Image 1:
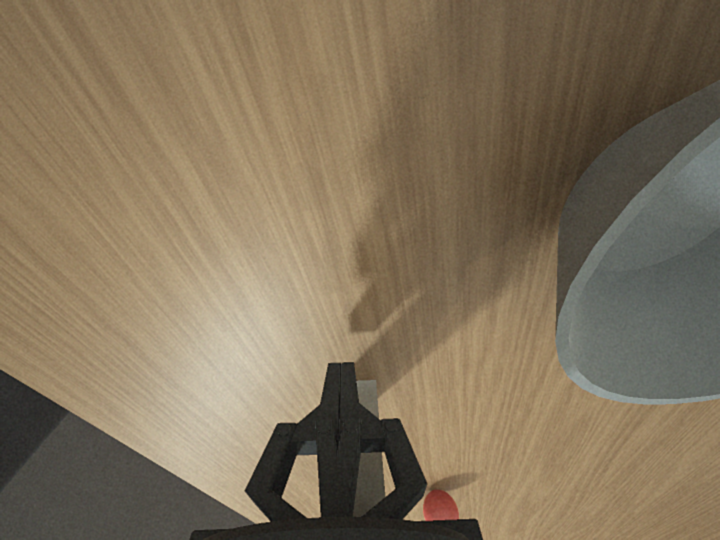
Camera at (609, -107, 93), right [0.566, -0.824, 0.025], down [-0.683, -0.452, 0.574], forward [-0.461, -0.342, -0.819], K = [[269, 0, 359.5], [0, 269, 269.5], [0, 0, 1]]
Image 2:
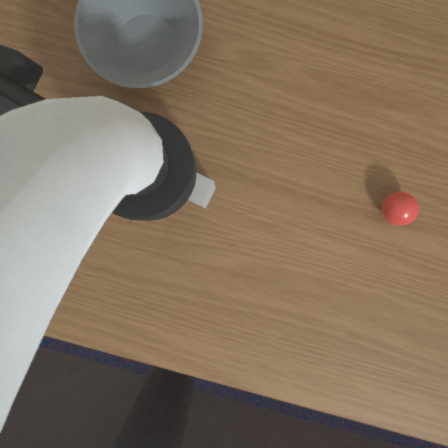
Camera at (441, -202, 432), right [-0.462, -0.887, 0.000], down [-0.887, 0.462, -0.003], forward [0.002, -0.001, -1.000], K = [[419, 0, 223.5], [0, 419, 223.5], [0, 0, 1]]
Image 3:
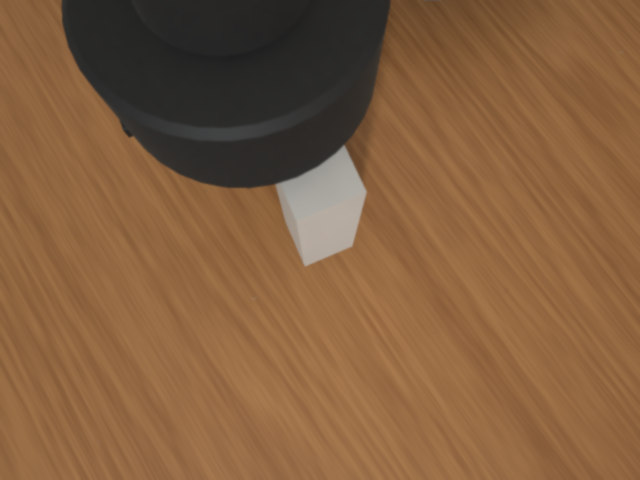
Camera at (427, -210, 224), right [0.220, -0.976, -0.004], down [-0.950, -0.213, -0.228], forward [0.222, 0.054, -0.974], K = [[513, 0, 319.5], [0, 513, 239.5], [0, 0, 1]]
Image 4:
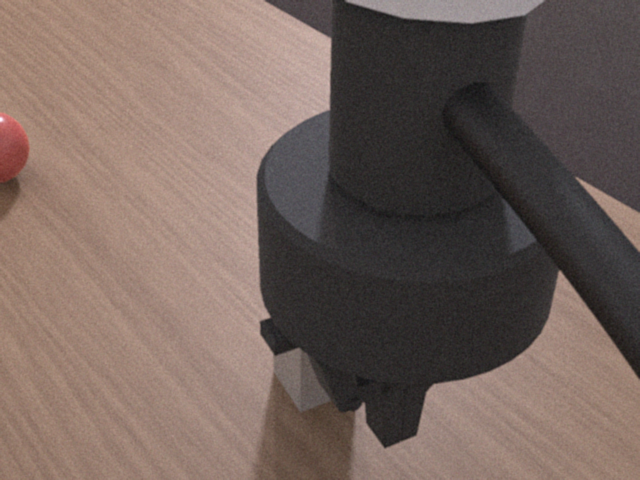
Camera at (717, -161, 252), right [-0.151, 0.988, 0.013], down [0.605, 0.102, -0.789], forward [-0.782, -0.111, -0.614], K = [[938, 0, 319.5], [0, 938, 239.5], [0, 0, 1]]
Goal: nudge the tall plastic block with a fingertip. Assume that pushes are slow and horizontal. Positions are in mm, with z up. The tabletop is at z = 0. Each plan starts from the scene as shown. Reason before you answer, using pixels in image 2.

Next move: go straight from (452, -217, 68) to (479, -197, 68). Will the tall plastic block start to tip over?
Center of mass: (198, 191)
Path: (232, 206) to (197, 188)
The push is 68 mm up, and the edge of the base is 11 mm past the center of mass.
Tipping takes table friction over about 0.2, and most tables have more.
Answer: Yes

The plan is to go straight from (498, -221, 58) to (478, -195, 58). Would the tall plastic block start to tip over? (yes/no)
Center of mass: (198, 191)
Path: (213, 158) to (196, 191)
The push is 58 mm up, and the edge of the base is 12 mm past the center of mass.
Tipping takes table friction over about 0.2, and most tables have more.
Answer: yes
